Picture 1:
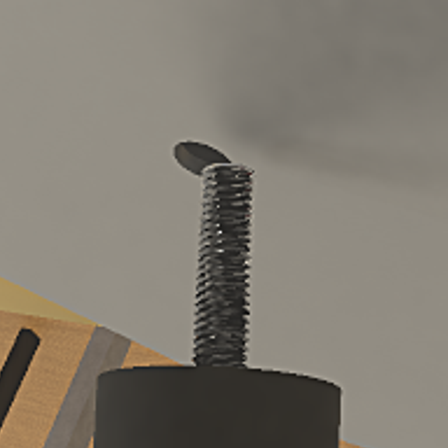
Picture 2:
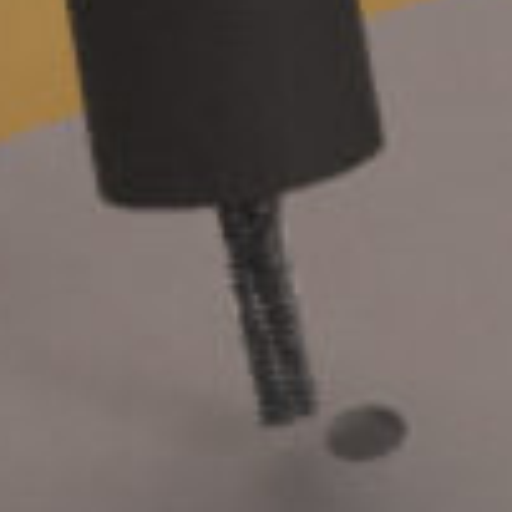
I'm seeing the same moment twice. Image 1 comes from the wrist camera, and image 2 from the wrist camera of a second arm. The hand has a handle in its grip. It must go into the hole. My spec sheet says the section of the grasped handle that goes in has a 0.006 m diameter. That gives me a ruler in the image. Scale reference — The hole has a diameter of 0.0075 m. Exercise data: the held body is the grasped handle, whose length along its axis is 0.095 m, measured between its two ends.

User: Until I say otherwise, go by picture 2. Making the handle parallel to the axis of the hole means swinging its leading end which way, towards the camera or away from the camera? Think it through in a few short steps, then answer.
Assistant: If it were straight, the handle would be seen about 50° from end-on
It's seen about 70° from end-on
Its rear end leans 70 - 50 = 20° away from the camera, so its leading end points towards the camera
Answer: away
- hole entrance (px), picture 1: (203, 161)
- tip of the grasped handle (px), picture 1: (228, 171)
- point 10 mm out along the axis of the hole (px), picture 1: (173, 233)
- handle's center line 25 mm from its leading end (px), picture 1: (217, 400)
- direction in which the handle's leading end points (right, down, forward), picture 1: [0.05, -0.96, 0.27]
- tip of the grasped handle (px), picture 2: (287, 417)
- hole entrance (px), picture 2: (365, 433)
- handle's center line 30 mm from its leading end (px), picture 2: (228, 91)
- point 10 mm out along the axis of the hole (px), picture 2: (349, 347)
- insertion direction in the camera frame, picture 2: [0.00, 0.73, 0.68]
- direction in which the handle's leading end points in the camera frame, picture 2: [0.10, 0.91, 0.39]
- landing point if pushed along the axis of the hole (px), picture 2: (293, 444)
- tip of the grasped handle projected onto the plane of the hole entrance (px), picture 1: (238, 147)
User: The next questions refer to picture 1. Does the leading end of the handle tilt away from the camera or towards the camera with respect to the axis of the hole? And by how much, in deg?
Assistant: towards, 9°
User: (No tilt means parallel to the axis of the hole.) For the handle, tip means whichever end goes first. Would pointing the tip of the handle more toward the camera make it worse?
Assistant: Yes
